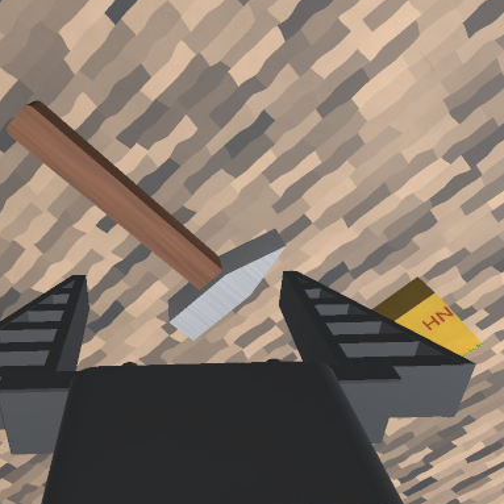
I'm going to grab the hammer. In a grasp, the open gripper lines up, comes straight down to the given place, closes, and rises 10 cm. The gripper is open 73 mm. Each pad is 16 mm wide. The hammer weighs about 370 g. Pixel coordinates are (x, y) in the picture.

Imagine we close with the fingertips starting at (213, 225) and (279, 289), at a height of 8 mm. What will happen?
It's held firmly, and lifts cleanly.
